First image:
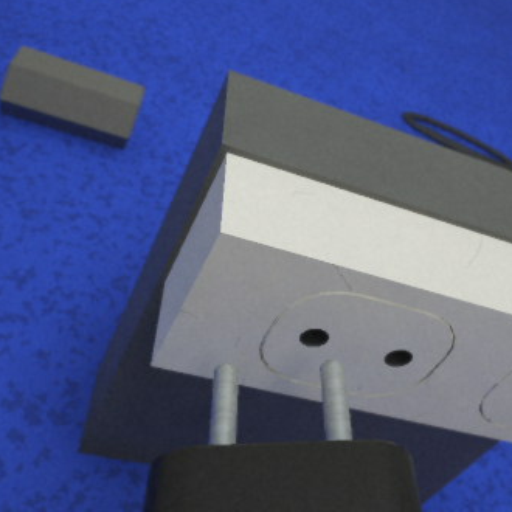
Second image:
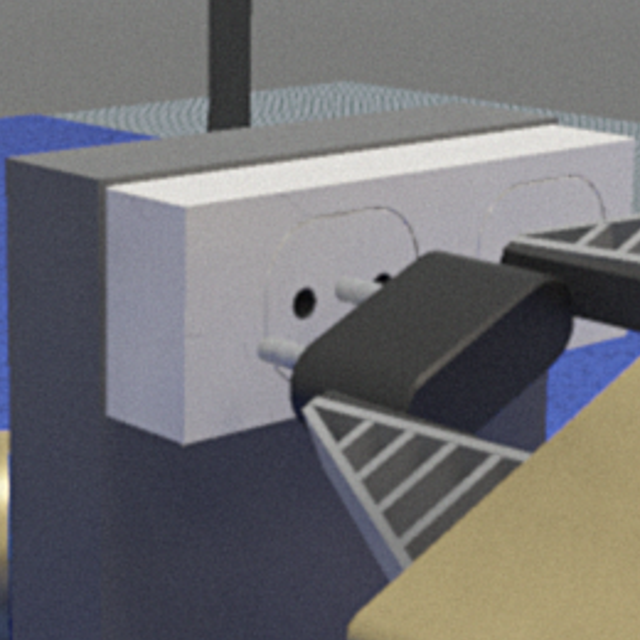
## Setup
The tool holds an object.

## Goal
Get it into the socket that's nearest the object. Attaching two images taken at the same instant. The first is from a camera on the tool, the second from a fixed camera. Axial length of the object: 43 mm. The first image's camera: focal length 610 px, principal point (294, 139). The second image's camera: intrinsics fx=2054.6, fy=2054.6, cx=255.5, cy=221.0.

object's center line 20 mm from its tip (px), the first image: (281, 482)
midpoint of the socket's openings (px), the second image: (344, 295)
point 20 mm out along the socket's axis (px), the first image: (371, 448)
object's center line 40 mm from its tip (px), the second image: (478, 366)
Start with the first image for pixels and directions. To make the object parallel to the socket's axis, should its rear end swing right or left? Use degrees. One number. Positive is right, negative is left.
0
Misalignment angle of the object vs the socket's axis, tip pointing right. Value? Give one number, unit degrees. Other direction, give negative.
0
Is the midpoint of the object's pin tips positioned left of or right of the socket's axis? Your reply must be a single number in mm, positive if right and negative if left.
-15
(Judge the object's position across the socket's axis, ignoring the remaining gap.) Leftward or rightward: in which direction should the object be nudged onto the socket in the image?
Rightward
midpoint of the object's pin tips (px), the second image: (303, 317)
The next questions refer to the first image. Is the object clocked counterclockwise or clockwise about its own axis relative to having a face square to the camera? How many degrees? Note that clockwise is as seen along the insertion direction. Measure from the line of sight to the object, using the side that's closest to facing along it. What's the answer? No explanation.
0 deg
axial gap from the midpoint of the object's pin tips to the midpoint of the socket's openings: 8 mm
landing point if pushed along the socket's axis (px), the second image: (271, 308)
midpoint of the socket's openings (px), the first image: (357, 348)
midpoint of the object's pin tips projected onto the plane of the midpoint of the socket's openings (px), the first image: (278, 328)
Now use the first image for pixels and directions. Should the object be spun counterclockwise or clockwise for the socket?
Clockwise
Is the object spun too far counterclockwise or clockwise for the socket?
Counterclockwise
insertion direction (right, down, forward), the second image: [-0.66, -0.15, 0.74]
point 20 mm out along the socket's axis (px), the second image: (425, 316)
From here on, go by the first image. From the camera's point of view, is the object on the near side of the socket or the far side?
The near side.
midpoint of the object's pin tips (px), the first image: (279, 367)
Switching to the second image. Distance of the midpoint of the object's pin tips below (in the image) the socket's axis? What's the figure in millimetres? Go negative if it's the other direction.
6
